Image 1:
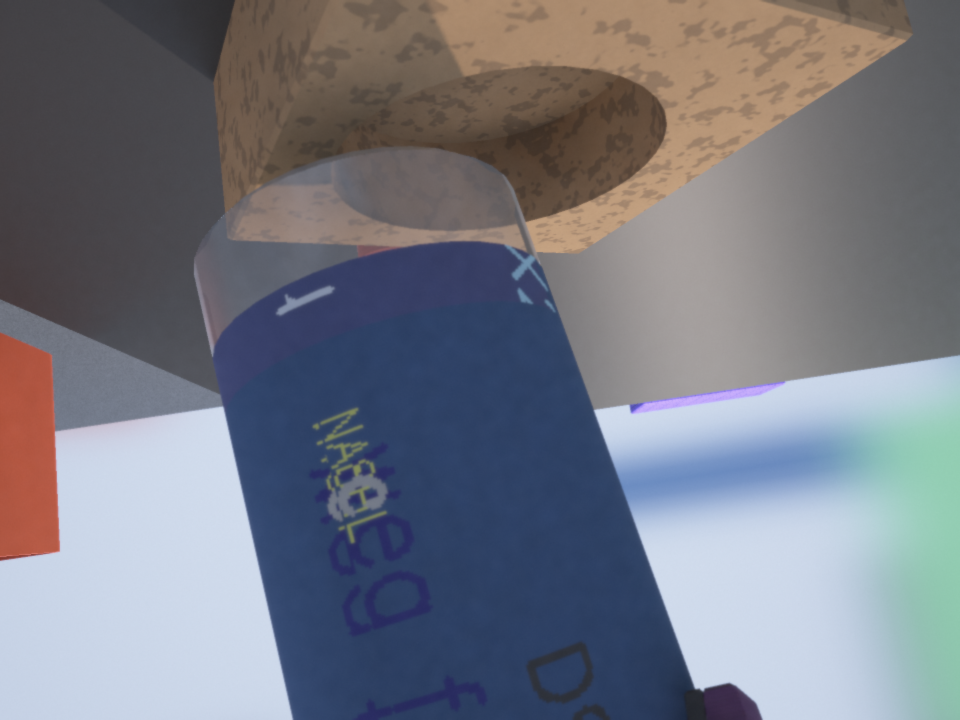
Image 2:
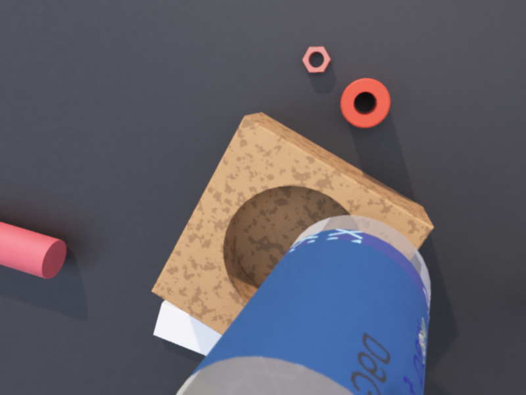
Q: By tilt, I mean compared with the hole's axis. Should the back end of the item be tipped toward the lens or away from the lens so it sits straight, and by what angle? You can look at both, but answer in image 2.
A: Toward the lens, 6.5°

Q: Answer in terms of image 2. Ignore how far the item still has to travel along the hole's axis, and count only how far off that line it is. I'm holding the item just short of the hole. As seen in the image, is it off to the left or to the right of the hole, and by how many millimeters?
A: To the right, 24.1 mm

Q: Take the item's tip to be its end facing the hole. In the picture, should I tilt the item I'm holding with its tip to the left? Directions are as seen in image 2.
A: Yes

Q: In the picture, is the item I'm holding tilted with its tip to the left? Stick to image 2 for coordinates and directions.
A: No
